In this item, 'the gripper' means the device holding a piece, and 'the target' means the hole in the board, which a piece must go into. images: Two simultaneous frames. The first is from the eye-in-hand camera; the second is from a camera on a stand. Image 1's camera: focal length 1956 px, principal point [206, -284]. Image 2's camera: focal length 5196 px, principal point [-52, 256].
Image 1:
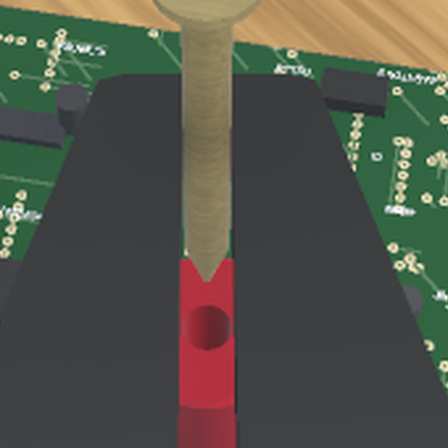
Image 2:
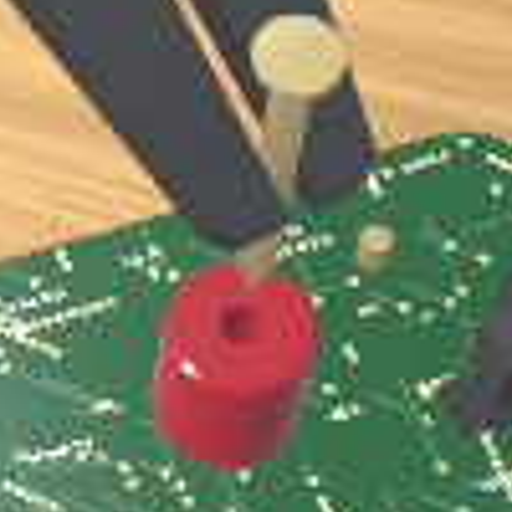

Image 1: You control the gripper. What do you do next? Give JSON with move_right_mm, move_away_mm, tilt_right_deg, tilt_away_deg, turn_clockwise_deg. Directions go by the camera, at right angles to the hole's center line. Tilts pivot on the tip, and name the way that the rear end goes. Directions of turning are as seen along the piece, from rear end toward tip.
{"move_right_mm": 0.0, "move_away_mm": -0.2, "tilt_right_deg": 0, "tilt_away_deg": 0, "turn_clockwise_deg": 0}
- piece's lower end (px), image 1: [206, 279]
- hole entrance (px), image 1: [207, 327]
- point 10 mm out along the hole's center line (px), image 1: [206, 264]
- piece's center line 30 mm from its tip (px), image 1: [206, 56]
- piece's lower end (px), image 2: [250, 285]
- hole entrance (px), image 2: [241, 325]
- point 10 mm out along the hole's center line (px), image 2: [252, 270]
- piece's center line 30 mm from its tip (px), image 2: [287, 111]
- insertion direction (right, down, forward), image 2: [-0.06, 0.51, 0.86]
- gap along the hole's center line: 7.4 mm
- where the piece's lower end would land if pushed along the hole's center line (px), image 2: [242, 326]
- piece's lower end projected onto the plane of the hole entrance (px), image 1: [207, 325]
